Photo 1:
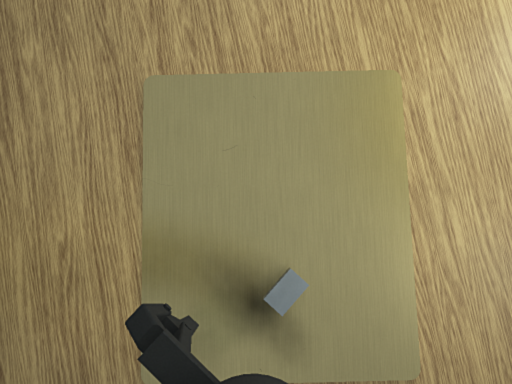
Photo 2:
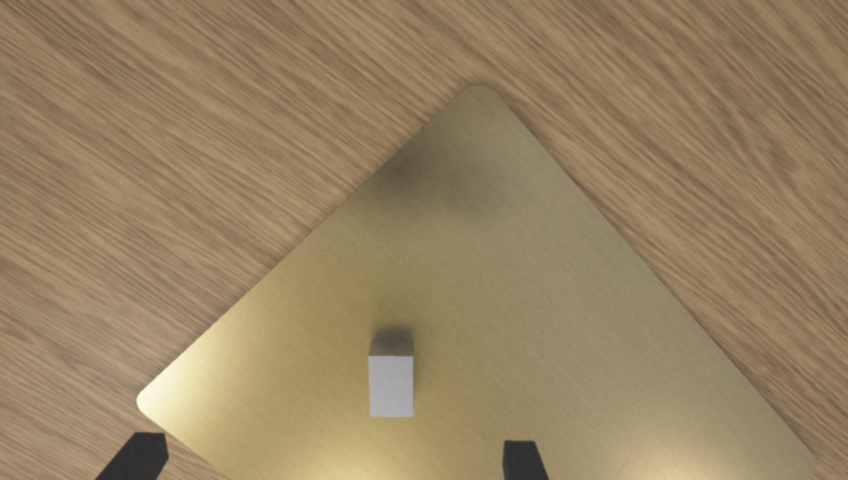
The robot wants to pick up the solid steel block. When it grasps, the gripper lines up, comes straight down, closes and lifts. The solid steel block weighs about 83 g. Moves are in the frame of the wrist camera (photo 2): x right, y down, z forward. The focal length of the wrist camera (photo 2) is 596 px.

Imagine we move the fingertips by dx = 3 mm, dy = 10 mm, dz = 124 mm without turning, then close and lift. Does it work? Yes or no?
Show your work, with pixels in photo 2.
Open fingertips: (280, 380) and (476, 384)
Their height above the table: 4 mm
Way in: clear.
The fingers overlap it by 11 mm from their tips.
Width at the pads: 20 mm
Once gripped, the pads press on it head-on.
Weight: about 83 g
Center of mass: (392, 378), 5 mm horizontally from the middle of where it's gripped
The pads can hold that.
Answer: Yes

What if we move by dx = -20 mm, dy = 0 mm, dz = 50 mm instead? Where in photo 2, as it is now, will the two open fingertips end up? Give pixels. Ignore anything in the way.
(171, 400) and (431, 405)

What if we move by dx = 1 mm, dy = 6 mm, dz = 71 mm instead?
(245, 400) and (483, 405)

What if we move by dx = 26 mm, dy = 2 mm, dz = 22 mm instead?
(276, 430) and (574, 436)

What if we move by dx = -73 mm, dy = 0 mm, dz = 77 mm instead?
(72, 382) and (304, 387)

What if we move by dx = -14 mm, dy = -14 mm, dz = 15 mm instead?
(143, 386) and (453, 393)

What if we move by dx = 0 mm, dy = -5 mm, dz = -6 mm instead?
(158, 435) and (505, 443)

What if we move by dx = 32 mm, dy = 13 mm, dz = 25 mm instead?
(293, 458) and (587, 465)
